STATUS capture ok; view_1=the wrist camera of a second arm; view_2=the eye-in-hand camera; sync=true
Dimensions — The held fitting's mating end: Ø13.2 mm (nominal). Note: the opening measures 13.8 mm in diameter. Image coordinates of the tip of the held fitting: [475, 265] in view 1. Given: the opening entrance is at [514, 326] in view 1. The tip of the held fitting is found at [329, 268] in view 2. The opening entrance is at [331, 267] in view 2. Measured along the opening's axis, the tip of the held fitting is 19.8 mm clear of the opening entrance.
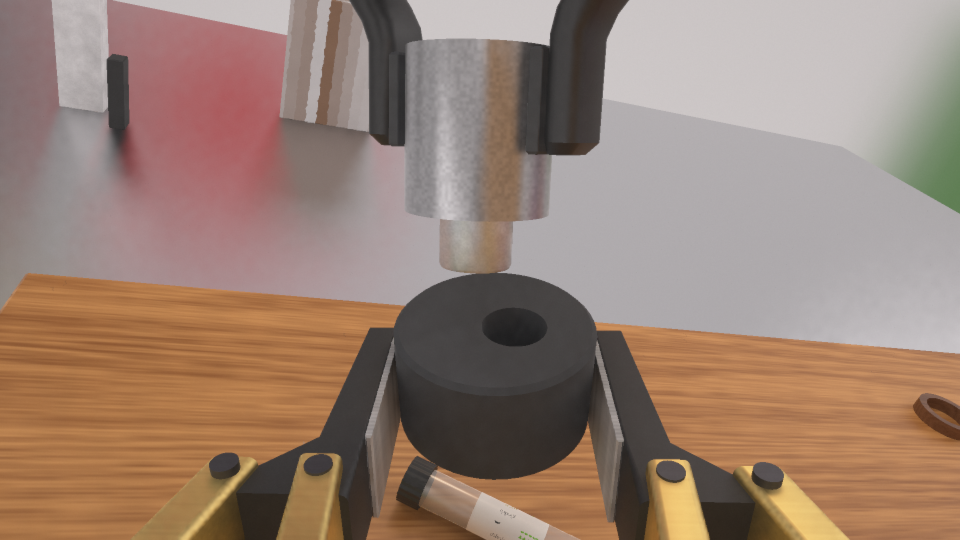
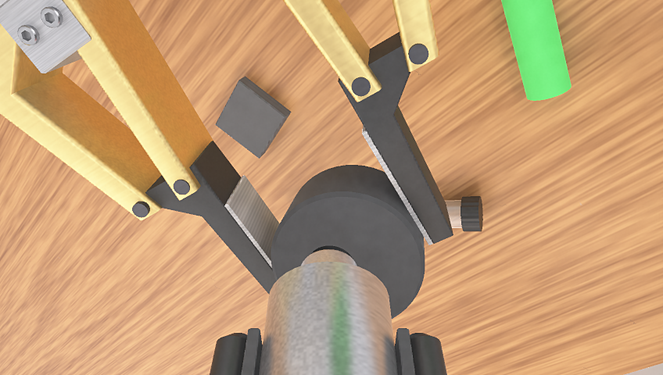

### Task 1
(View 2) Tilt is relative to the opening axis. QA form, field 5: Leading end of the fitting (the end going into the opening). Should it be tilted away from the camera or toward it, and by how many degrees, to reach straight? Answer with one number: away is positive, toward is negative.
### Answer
14.6°
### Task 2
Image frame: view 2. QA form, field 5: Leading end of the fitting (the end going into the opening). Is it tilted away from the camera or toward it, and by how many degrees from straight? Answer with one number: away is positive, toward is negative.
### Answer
-14.6°
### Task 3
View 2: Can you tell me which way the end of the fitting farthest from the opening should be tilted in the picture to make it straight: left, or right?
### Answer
Left
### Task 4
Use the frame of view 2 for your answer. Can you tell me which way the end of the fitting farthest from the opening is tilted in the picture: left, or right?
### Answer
Right
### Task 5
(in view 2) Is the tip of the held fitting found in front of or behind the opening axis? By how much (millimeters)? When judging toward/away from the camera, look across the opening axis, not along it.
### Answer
in front, 12 mm
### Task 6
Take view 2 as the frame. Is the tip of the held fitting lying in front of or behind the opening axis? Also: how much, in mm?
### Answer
in front, 12 mm
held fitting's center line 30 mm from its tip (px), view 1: [480, 96]
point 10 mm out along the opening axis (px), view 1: [515, 286]
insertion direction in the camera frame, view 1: [0.00, 0.86, 0.52]
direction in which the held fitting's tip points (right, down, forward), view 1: [-0.03, 0.98, 0.22]
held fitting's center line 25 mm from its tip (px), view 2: [328, 365]
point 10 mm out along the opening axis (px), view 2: [325, 287]
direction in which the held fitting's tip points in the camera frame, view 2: [0.00, -0.61, 0.79]
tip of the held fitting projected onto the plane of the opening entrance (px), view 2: [340, 231]
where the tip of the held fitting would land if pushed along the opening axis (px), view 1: [475, 351]
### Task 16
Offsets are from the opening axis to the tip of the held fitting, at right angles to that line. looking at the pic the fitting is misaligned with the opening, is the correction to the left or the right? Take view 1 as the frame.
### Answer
to the right
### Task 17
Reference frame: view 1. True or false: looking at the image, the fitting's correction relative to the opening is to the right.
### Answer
True
